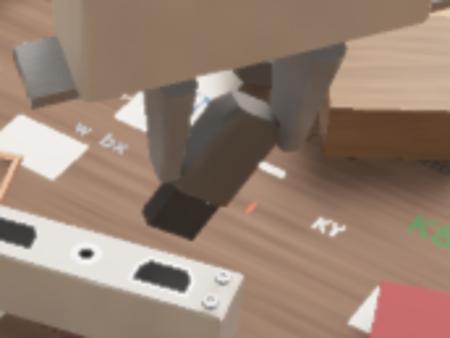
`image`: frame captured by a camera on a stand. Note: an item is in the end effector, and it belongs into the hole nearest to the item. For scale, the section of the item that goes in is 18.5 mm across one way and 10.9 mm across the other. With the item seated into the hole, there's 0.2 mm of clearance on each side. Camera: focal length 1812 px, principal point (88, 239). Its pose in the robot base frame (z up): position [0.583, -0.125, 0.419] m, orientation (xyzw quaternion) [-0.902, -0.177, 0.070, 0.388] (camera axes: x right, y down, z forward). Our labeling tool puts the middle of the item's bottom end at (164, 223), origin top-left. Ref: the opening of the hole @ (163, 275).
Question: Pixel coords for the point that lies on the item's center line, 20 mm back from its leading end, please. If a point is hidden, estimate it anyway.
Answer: (200, 176)

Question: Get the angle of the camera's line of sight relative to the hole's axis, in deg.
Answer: 45 degrees

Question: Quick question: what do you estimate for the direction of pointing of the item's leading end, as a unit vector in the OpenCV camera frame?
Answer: [-0.55, 0.72, 0.43]

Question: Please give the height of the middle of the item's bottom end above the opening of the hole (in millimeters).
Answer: 26.0 mm

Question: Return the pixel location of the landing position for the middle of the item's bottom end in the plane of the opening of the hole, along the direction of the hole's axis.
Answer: (161, 281)

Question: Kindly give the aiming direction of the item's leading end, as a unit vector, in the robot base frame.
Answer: [-0.43, -0.37, -0.82]

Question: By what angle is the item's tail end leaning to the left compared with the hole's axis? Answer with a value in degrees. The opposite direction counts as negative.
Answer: -32

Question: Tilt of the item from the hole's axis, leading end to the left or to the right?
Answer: left

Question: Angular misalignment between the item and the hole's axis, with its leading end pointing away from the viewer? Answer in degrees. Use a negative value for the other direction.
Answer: -15

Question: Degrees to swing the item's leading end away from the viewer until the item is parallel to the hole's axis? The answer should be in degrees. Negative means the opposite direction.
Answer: 15

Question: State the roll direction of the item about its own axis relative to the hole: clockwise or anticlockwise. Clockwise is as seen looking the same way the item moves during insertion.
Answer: anticlockwise

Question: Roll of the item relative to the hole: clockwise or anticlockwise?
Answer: anticlockwise

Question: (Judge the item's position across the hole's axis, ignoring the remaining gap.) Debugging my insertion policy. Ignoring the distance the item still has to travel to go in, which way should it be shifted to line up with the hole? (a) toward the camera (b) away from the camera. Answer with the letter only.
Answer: b

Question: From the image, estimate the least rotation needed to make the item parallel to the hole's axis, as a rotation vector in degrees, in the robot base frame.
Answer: [23, -26, 0]
